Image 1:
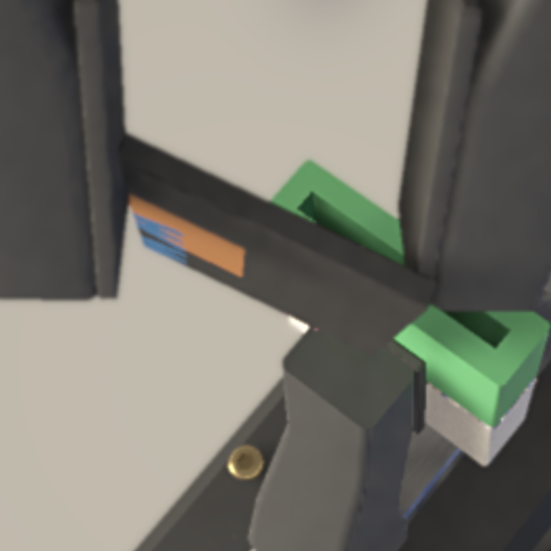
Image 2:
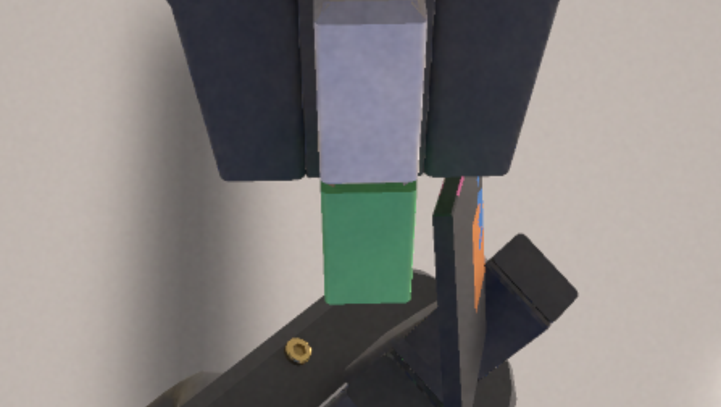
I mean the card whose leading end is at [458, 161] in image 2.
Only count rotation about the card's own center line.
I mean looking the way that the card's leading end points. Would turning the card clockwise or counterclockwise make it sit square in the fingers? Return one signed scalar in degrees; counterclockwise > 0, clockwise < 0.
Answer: +25
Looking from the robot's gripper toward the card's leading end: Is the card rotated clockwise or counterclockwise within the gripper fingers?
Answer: clockwise
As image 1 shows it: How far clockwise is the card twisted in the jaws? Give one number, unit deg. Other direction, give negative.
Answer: +25
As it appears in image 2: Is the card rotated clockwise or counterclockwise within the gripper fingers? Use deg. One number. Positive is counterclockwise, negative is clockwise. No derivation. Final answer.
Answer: +25
